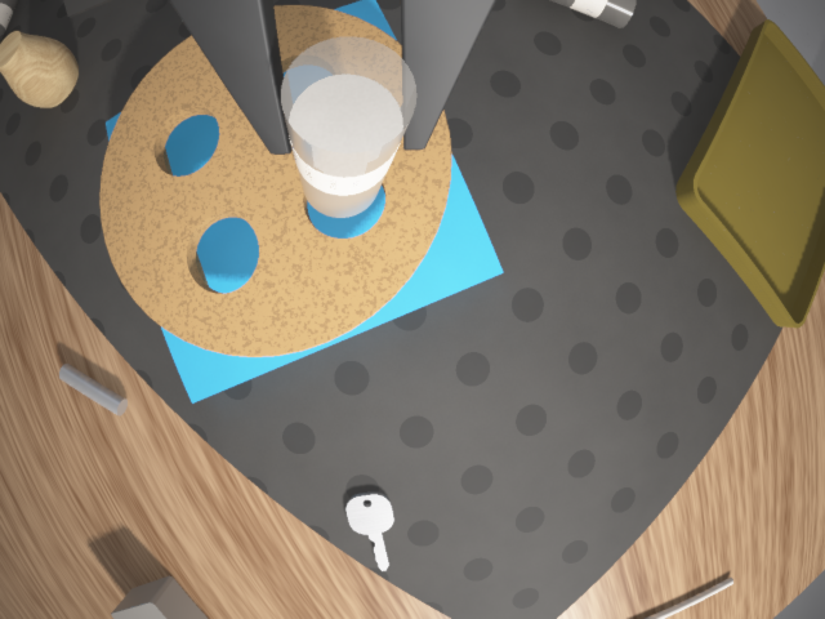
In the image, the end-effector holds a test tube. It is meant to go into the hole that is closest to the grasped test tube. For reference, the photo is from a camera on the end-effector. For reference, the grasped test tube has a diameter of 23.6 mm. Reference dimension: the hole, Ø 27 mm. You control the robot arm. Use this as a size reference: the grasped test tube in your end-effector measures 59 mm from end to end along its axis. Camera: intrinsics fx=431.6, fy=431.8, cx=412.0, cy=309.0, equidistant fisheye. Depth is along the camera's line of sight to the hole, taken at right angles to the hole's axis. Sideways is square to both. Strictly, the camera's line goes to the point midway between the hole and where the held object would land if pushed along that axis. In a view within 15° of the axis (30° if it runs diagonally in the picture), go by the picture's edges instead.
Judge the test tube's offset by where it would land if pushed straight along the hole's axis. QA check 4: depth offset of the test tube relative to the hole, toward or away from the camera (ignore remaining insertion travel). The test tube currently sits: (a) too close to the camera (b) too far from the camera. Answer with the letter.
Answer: b
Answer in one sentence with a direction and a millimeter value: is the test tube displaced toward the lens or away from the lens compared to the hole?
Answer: It is displaced 2.9 mm away from the lens.
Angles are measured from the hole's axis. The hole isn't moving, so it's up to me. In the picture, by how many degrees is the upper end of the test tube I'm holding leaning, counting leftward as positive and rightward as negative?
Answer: -7°
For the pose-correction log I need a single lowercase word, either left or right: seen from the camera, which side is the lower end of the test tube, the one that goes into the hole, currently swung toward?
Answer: left
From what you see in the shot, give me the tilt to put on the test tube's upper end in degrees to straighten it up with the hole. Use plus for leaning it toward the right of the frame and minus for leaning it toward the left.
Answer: -7°
